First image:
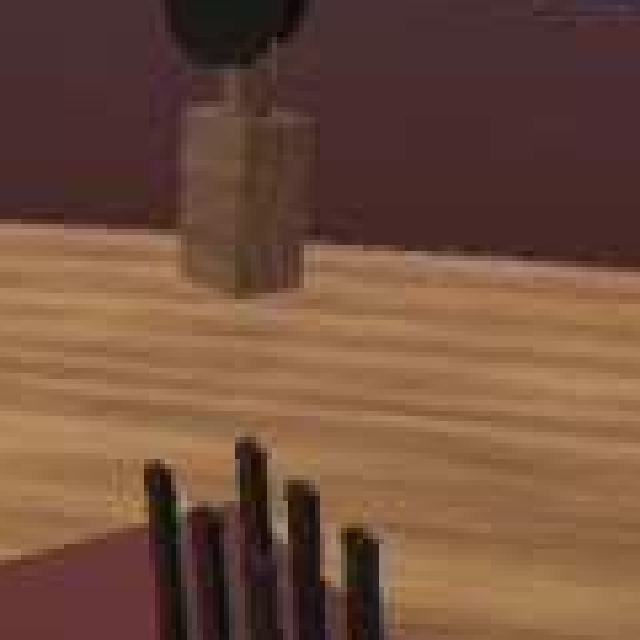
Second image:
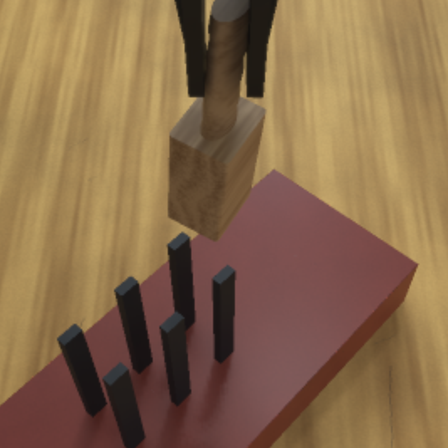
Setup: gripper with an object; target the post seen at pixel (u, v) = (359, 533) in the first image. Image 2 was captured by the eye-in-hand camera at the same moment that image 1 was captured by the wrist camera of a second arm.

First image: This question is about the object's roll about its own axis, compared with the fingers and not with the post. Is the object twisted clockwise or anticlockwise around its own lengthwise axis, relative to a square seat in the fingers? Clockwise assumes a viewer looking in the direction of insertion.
clockwise

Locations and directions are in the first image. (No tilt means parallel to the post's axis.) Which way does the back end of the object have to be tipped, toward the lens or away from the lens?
Toward the lens

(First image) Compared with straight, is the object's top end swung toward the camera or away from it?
The top end is swung away from the camera.

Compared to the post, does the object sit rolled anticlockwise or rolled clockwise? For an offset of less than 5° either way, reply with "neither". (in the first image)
anticlockwise

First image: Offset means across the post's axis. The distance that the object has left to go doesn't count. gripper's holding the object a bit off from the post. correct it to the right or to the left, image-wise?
to the right

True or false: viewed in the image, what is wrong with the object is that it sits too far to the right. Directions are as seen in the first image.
False

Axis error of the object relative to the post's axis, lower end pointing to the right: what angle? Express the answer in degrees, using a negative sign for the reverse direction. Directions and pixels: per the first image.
-6.0

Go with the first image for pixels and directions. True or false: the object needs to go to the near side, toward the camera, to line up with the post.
True
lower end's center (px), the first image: (239, 281)
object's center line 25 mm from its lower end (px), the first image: (248, 97)
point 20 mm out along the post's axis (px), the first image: (352, 386)
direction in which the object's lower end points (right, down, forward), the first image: [-0.07, 0.91, 0.41]
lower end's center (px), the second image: (209, 205)
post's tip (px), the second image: (115, 373)
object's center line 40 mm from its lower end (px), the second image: (228, 38)
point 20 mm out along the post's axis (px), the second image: (101, 323)
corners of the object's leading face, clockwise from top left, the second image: (202, 168), (251, 193), (216, 243), (165, 217)
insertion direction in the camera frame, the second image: [-0.01, 0.50, 0.86]
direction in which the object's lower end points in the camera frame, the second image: [-0.10, 0.43, 0.90]
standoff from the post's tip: 25.2 mm
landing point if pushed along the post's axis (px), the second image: (211, 279)
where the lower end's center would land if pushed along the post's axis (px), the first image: (251, 454)

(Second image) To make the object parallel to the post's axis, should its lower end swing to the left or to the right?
right

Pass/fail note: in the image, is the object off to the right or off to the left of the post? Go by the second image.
Off to the right

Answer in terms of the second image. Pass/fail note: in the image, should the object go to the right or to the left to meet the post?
To the left
